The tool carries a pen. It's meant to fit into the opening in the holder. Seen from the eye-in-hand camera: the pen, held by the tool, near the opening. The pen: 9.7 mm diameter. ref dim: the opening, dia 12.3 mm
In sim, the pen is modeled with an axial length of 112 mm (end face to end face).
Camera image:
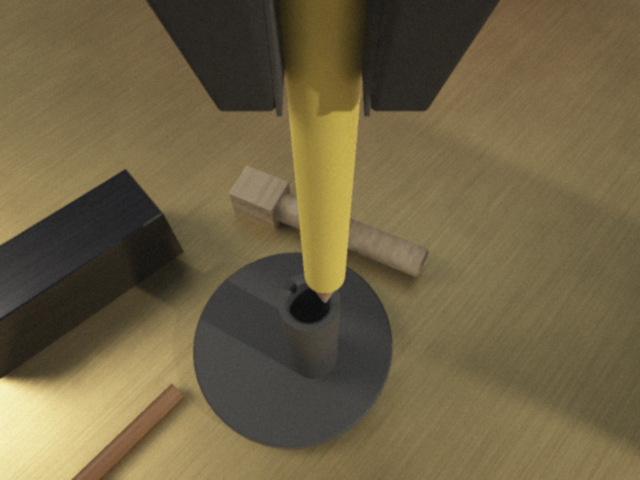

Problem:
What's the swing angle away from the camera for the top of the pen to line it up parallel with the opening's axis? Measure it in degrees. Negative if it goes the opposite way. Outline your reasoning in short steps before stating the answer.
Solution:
If it were straight, the pen would be seen about 22° from end-on
It's seen about 20° from end-on
Its top leans 22 - 20 = 2° towards the camera, so its bottom points away from the camera
Answer: 2
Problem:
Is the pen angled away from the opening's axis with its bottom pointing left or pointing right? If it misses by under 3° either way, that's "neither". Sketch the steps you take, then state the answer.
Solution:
Bottom at [324, 300]
50 mm back along its center line: [324, 208]
If it were straight, that would be at [324, 201]
The difference has a component of 0.3 px left
At about 5.34 px/mm, that's 0.3 / 5.34 = 0.1 mm
Its top leans asin(0.1 / 50) = 0° that way
Answer: neither
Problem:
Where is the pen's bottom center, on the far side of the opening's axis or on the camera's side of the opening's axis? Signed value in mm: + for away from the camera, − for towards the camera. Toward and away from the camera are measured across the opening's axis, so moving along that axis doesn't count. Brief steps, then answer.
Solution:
Bottom at [324, 300], opening at [309, 301]
Gap along the axis ≈ 1.9 mm
Pushed straight in, it lands at [324, 303]
Its miss has a component of 2.7 px towards the camera
Scale that way ≈ 3.37 px/mm
Offset = 2.7 / 3.37 = 0.8 mm
Answer: -0.8
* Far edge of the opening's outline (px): [308, 281]
